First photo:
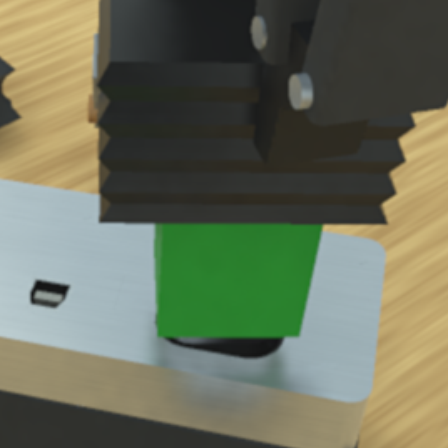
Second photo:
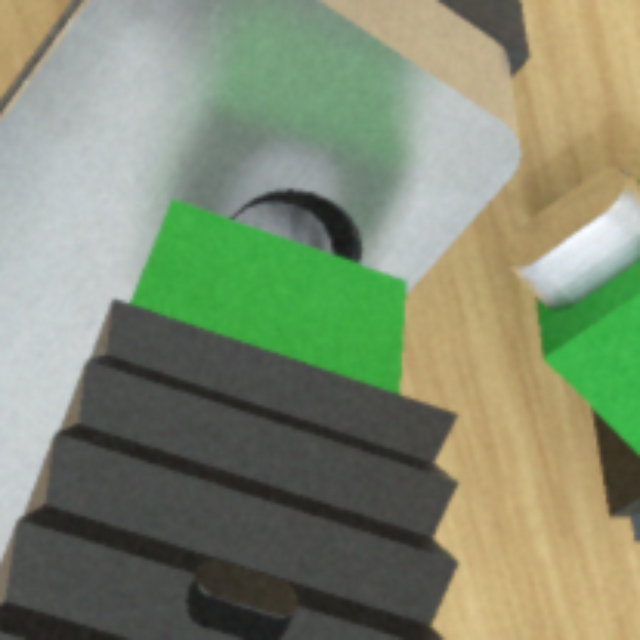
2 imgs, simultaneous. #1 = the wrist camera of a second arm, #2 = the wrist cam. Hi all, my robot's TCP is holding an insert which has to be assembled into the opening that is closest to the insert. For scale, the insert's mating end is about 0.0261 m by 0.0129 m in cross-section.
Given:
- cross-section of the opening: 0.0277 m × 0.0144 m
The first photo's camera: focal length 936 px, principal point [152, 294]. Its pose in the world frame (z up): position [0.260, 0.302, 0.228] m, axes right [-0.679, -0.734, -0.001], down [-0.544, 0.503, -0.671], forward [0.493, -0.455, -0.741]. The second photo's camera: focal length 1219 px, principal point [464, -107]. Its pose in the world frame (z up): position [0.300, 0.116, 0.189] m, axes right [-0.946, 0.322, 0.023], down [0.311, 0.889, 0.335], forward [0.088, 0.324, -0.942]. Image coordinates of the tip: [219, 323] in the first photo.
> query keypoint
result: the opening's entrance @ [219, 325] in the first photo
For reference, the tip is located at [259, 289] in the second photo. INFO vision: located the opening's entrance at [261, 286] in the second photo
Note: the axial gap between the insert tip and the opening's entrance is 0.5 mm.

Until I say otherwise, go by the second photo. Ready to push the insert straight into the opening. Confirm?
No. Turn the insert 15° clockwise, as seen from its back end. Then push it straight in.

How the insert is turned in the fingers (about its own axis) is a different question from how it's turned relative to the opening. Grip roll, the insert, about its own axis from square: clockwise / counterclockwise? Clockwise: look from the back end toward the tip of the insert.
Clockwise

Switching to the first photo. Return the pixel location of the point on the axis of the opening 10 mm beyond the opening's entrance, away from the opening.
[222, 295]

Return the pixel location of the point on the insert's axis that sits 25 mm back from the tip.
[229, 242]

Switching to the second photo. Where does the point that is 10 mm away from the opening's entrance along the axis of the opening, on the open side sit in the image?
[249, 343]

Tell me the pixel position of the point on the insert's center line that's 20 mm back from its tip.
[230, 406]

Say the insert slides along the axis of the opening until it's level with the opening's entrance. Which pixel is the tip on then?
[260, 286]

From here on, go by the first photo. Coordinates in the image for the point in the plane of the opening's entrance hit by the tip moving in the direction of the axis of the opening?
[219, 324]

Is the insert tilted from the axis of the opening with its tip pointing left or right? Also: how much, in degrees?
1° left

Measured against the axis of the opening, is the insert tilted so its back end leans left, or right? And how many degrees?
1° right
